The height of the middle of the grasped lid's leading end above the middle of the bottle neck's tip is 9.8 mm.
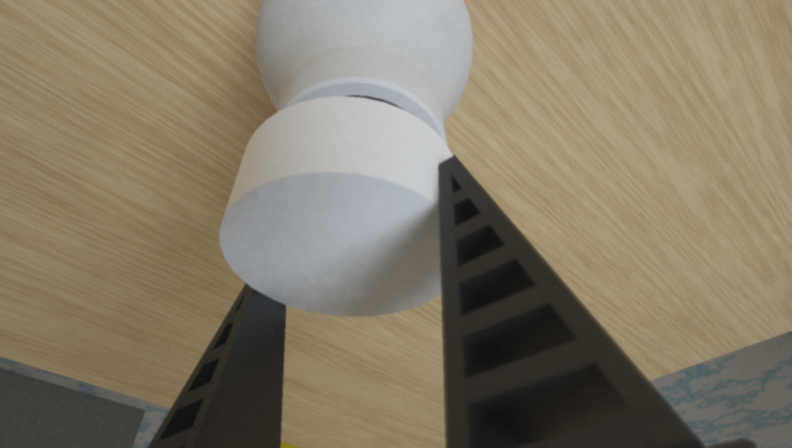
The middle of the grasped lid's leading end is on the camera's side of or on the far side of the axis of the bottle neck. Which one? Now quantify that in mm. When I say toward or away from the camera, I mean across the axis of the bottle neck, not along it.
camera's side, 0.7 mm

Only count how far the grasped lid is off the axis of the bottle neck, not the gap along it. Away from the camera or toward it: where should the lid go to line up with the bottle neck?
Away from it

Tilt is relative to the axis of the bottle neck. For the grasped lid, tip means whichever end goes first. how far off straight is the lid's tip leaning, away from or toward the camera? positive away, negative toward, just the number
-5°

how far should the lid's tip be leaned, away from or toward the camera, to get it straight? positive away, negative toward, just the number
+5°

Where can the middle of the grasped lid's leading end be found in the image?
(351, 184)

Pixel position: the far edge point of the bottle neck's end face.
(354, 219)

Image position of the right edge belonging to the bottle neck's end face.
(442, 166)

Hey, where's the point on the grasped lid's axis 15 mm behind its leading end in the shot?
(345, 239)

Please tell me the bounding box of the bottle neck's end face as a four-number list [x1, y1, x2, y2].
[272, 82, 444, 219]

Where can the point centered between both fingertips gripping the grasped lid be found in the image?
(353, 230)

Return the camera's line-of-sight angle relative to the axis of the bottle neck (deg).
38°

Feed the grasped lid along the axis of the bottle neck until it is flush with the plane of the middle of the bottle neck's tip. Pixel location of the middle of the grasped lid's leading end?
(353, 157)
